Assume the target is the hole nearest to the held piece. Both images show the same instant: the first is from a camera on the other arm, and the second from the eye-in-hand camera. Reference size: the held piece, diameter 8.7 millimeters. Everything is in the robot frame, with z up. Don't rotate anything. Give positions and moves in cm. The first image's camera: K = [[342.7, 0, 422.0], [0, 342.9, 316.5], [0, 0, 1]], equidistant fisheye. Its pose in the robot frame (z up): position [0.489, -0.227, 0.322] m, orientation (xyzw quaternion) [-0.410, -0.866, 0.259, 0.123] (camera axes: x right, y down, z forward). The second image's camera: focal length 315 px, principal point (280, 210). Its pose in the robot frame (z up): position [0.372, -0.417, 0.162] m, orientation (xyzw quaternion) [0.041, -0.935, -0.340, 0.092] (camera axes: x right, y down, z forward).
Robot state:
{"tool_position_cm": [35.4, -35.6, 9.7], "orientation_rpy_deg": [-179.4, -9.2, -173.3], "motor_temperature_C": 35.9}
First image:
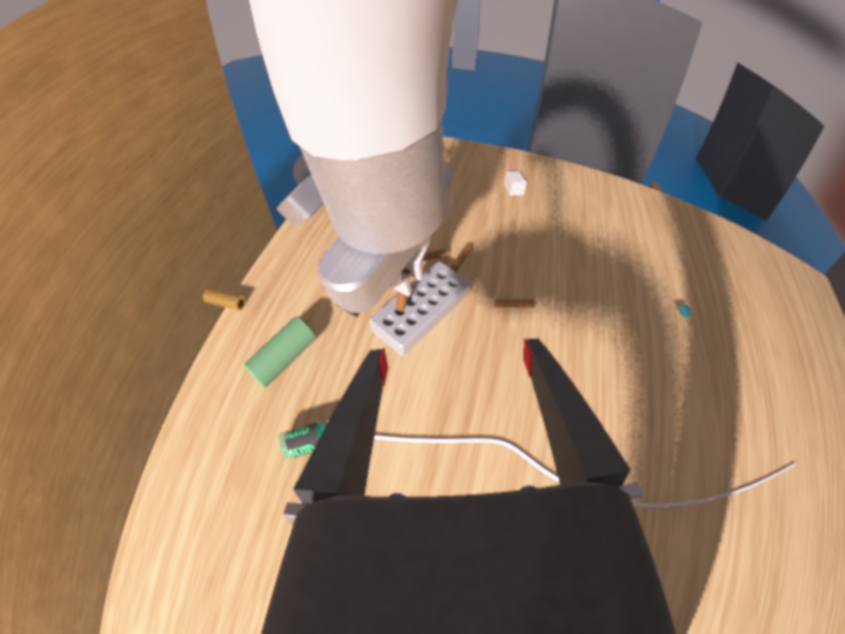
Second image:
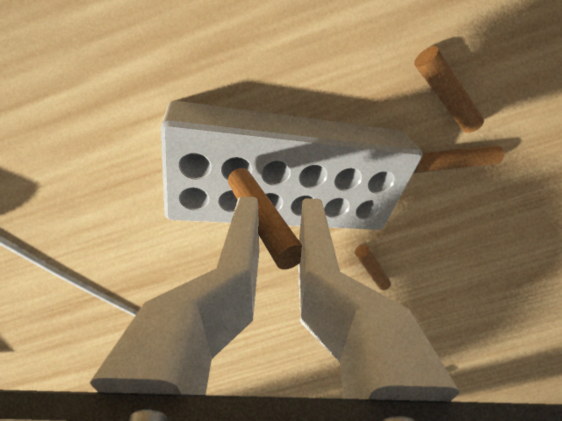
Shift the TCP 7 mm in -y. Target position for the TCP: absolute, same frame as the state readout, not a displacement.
[35.4, -36.3, 9.7]
